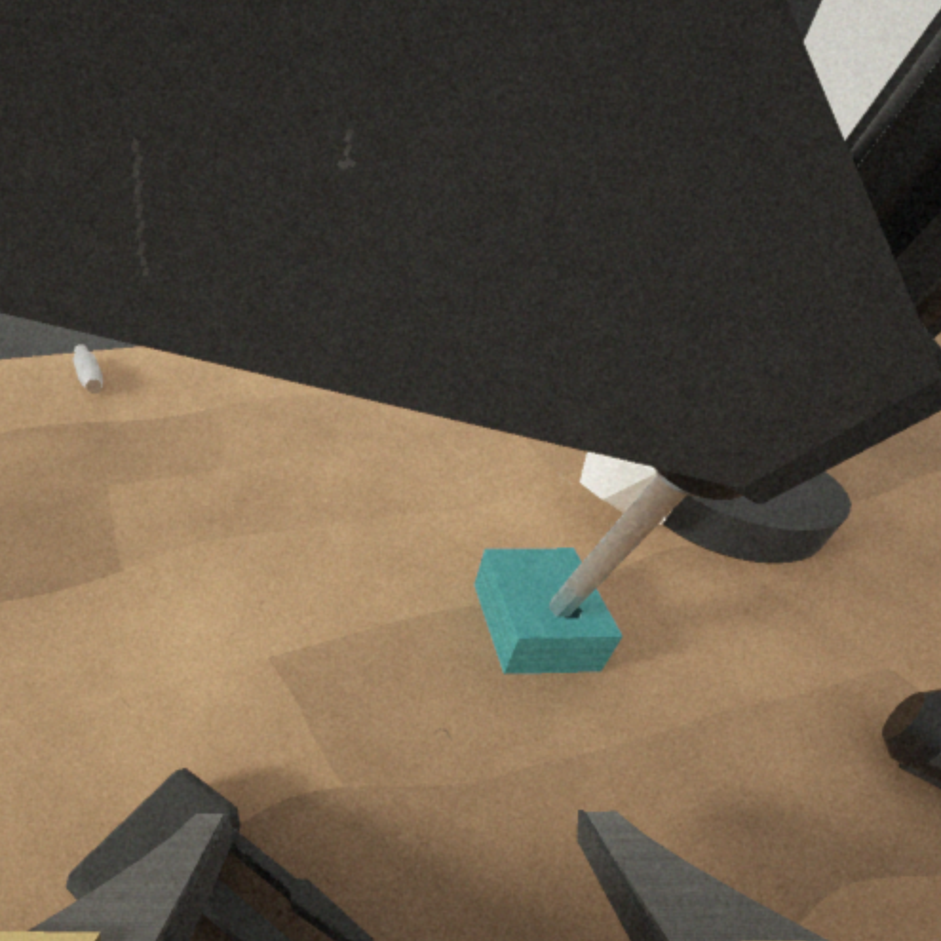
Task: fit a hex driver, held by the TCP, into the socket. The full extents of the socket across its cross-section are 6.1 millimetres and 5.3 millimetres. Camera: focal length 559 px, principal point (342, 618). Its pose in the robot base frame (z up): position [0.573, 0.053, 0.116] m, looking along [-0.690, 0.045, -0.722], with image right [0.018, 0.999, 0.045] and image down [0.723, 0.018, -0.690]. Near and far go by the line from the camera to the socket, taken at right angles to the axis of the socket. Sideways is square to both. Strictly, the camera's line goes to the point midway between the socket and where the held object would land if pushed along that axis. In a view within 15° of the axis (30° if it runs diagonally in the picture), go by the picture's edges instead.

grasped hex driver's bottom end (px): (559, 608)
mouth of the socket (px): (569, 610)
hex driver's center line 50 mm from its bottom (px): (707, 445)
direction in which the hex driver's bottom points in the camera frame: [-0.08, 0.45, 0.89]
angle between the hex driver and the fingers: 64 deg
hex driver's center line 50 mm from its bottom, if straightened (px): (662, 385)
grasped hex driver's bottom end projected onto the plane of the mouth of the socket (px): (558, 610)
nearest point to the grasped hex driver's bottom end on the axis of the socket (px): (570, 608)

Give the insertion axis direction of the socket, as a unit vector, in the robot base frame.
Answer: [0.00, 0.00, -1.00]

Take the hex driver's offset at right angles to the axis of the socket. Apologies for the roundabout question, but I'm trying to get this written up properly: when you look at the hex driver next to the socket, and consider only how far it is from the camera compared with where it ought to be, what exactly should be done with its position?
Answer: Move it farther from the camera

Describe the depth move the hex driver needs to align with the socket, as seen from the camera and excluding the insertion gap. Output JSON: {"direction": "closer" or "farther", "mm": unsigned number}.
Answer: {"direction": "farther", "mm": 1.5}

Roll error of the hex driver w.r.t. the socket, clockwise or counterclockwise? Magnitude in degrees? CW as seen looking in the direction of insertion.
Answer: Hard to tell from this view: probably between 19 deg clockwise and 10 deg counterclockwise. I'd look again from closer, or from another side.

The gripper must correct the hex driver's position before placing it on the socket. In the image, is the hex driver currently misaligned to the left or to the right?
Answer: To the left

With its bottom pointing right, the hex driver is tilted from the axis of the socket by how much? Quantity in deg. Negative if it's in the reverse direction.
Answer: -10

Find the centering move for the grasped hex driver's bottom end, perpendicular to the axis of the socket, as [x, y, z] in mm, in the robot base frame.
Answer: [-0.1, 2.5, 0.0]

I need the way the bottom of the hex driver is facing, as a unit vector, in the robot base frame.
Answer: [-0.29, -0.03, -0.96]

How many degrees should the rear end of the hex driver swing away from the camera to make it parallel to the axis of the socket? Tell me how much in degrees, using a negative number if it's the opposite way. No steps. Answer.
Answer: 13
